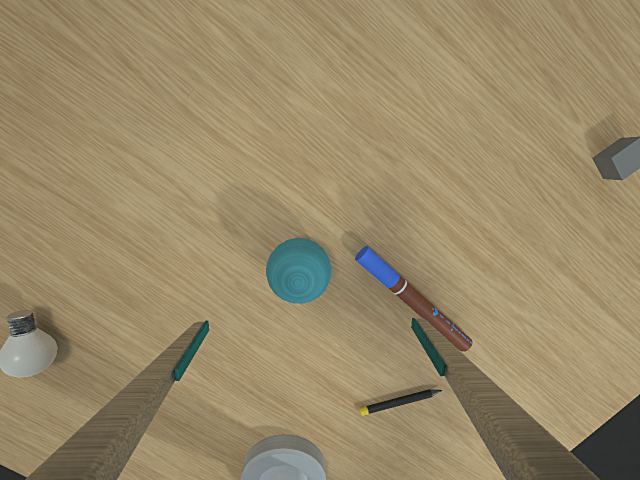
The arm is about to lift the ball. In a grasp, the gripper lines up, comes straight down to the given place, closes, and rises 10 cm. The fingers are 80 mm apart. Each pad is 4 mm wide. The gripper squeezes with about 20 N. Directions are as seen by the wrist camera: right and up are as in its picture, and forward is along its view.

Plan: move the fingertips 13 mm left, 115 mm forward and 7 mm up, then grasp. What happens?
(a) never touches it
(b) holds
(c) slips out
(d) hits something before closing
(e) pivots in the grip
c

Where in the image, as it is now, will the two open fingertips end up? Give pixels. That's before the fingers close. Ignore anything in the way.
(246, 274) and (350, 273)

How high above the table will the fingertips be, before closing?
45 mm

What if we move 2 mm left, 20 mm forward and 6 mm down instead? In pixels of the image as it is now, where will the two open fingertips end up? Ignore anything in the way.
(220, 327) and (394, 324)

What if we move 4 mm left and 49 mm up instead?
(198, 201) and (400, 200)
